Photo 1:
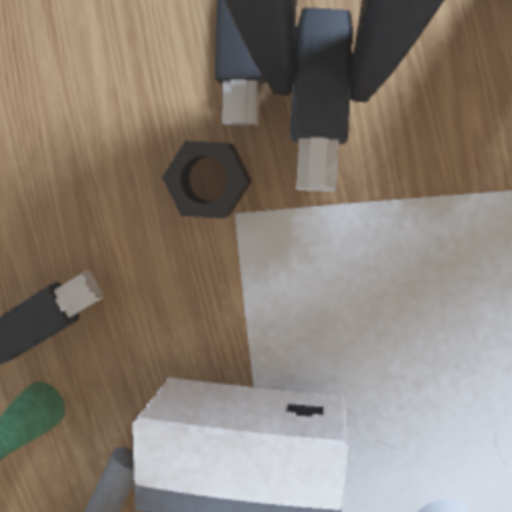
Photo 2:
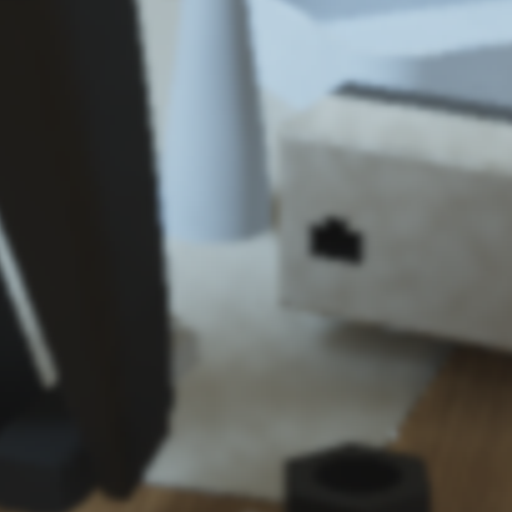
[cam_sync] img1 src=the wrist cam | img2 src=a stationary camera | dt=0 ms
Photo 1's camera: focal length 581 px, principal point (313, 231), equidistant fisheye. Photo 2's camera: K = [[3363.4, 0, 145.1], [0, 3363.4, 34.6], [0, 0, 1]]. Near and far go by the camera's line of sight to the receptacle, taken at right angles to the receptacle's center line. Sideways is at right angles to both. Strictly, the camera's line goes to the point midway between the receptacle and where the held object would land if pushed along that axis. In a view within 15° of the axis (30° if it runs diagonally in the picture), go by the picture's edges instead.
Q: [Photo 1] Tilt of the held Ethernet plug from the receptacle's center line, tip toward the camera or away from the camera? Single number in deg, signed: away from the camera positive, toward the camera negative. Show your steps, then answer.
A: Tip at (316, 189)
50 mm back along its center line: (324, 31)
If it were straight, that would be at (329, 25)
The difference has a component of 4.8 px away from the camera
At about 0.77 px/mm, that's 4.8 / 0.77 = 6.2 mm
Its rear end leans asin(6.2 / 50) = 7° that way, so its tip points toward the camera
Answer: -7

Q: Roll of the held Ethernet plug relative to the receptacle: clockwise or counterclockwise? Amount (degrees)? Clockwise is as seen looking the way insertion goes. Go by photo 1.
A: counterclockwise, 2°

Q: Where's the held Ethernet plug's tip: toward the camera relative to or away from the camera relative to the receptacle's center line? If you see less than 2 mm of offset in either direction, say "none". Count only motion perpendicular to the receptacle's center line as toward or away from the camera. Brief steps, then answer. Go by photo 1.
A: Photo 1: tip at (316, 189), receptacle at (305, 409)
Photo 2: tip at (171, 339), receptacle at (335, 244)
Let g be the gap along the axis, d the offset away from photo 1's camera, and s the offset to the right in photo 1
s ≈ -2.2 mm
In photo 1 it looks 64.0 mm out along the axis: 0.92 g + 0.4 d = 64.0
In photo 2 it looks -3.2 mm across the axis (down is positive): 0.77 d - 0.64 s = -3.2
Solving: g = 72.2 mm, d = -6.0 mm
Answer: toward
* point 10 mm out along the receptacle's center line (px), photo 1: (307, 381)
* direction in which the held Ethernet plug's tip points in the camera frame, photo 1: [-0.06, 1.00, -0.02]
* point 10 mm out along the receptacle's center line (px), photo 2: (313, 260)
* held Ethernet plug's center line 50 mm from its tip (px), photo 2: (39, 471)
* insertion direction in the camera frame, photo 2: [0.49, -0.26, 0.83]
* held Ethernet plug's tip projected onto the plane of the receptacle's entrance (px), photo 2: (344, 218)
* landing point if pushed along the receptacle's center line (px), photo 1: (297, 415)
